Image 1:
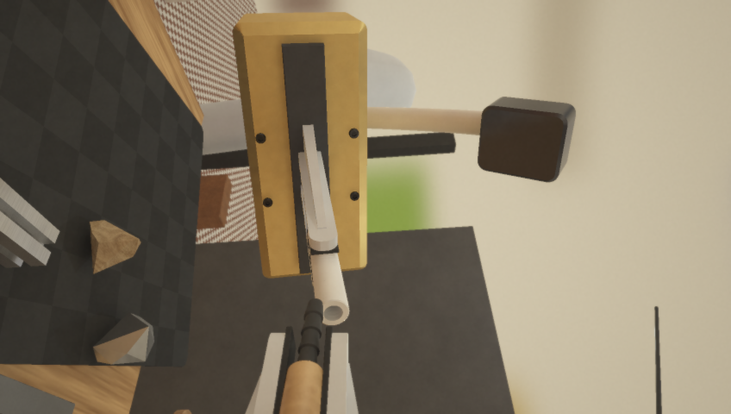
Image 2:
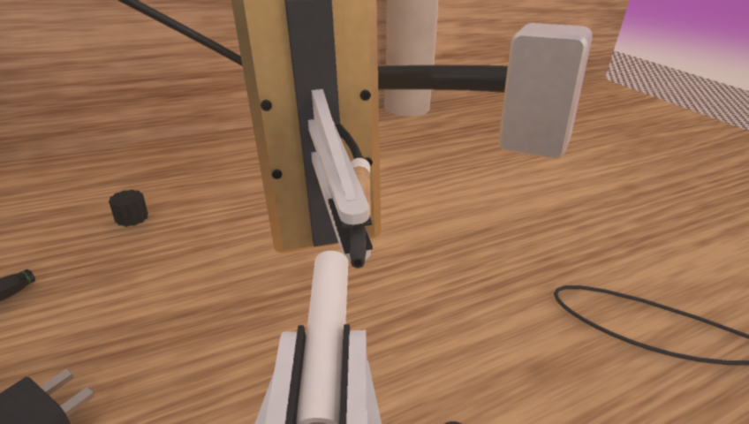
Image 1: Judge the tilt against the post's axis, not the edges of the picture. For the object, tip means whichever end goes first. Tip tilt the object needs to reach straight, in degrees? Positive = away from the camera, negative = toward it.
+2°
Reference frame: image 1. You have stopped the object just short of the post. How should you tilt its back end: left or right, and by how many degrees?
Right, 9°
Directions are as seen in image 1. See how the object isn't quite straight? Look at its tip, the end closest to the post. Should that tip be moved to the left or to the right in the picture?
Left
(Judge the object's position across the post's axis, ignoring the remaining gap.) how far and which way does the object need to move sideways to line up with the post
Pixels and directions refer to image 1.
5.2 mm left
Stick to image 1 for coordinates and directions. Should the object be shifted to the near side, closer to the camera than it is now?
Yes
